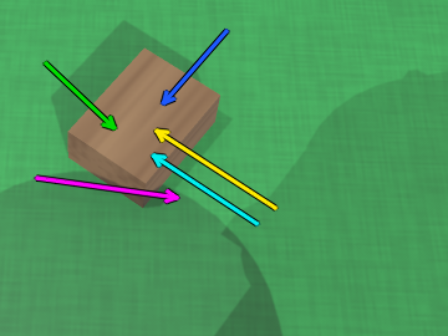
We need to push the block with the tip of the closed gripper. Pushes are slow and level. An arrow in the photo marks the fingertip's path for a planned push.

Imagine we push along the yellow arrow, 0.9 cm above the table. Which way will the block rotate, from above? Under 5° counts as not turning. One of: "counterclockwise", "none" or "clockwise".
none
